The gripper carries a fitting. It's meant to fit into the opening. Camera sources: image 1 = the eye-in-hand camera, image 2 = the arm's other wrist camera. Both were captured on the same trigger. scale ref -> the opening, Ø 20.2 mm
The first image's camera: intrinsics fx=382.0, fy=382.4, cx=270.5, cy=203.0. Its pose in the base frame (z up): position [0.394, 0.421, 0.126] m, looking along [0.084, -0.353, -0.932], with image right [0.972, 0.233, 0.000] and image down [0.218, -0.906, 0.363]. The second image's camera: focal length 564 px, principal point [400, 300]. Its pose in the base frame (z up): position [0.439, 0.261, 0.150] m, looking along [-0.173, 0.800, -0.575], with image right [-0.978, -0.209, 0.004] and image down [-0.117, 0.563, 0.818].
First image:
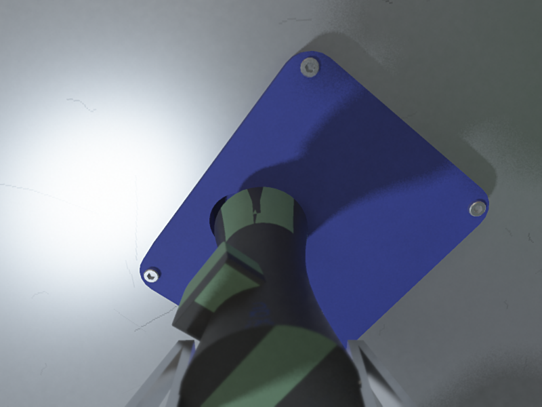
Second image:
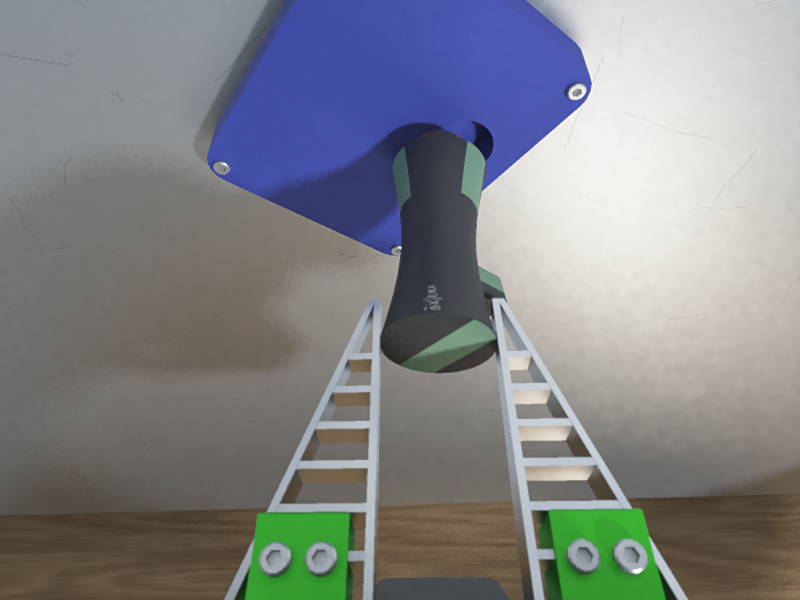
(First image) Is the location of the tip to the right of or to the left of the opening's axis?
right

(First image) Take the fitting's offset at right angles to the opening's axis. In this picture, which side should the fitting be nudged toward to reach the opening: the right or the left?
It should be nudged toward the left.

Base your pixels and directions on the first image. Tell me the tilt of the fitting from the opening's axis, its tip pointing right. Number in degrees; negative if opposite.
-3

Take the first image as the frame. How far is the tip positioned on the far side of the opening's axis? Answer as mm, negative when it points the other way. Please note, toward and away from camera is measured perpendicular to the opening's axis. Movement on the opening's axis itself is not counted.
-2
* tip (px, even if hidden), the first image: [260, 219]
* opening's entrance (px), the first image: [240, 222]
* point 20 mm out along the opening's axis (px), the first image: [235, 252]
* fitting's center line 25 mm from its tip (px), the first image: [262, 257]
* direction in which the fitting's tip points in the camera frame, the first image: [-0.05, -0.36, 0.93]
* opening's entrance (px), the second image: [460, 147]
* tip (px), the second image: [439, 152]
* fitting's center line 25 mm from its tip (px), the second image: [438, 211]
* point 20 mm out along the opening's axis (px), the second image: [465, 193]
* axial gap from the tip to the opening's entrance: 1 mm
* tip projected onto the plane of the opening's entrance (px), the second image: [439, 151]
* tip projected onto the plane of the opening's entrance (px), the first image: [260, 218]
